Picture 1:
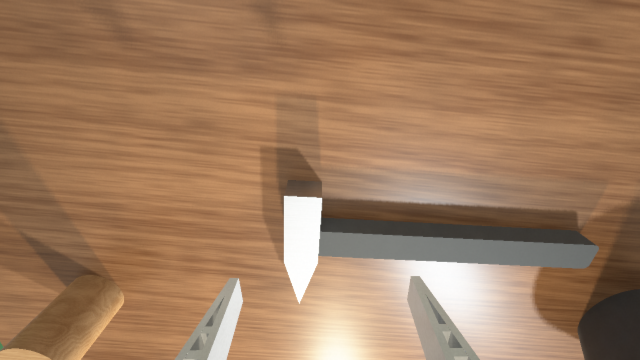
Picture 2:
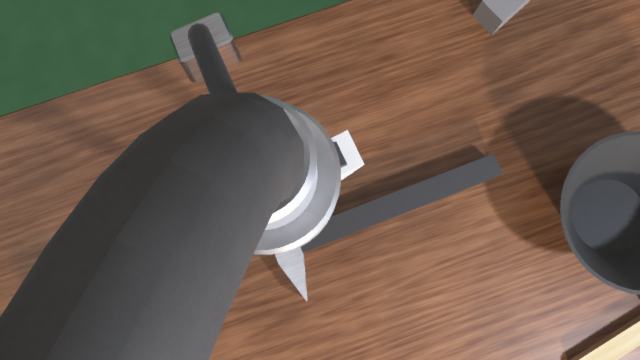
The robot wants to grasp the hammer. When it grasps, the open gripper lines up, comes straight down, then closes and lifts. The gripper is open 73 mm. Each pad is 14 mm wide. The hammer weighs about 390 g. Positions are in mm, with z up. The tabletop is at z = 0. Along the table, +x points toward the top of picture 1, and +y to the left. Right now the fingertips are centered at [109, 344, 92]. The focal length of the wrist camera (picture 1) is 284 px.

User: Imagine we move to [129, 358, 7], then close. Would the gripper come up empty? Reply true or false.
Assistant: true

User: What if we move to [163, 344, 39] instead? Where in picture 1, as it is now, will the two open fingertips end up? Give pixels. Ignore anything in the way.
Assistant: [254, 135] and [393, 133]

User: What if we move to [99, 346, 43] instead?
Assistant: [260, 239] and [381, 237]
